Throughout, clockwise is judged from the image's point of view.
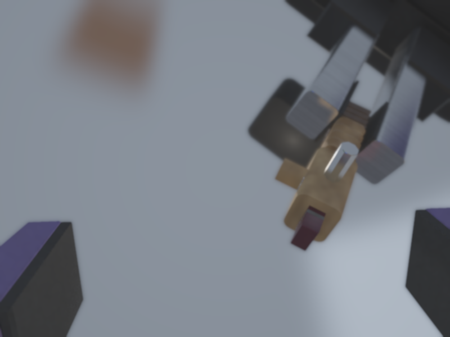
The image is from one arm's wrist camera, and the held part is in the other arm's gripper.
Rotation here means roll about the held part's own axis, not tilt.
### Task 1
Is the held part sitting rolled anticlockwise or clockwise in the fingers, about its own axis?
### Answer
Anticlockwise
